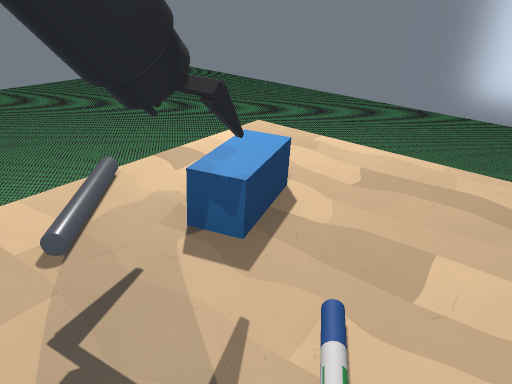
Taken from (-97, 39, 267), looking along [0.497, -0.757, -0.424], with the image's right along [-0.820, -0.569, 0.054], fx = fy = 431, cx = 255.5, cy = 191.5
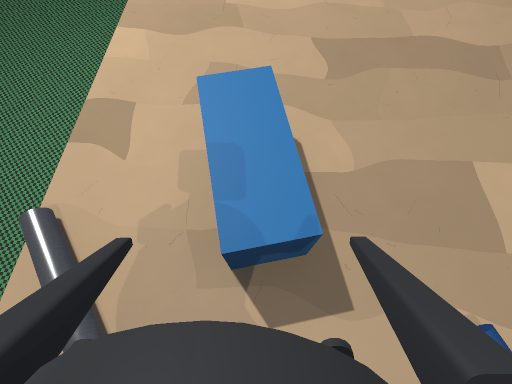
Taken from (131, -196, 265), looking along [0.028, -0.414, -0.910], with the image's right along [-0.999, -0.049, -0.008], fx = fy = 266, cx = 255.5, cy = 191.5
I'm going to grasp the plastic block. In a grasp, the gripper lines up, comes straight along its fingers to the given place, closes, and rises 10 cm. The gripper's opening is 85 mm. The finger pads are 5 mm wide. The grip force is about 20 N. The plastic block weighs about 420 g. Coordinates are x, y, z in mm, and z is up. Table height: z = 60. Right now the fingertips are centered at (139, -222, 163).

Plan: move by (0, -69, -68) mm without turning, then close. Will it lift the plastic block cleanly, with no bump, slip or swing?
Yes

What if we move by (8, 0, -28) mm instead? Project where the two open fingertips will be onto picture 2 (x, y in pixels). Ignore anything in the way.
(141, 255) and (316, 254)

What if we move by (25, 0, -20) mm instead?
(96, 249) and (281, 248)

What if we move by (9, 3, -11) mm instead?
(121, 253) and (320, 252)

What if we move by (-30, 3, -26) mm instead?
(217, 264) and (397, 263)

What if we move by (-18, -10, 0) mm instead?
(183, 219) and (393, 217)

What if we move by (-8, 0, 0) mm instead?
(152, 242) and (370, 241)

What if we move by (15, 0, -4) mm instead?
(100, 242) and (310, 241)

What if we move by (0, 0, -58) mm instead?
(174, 265) and (318, 264)
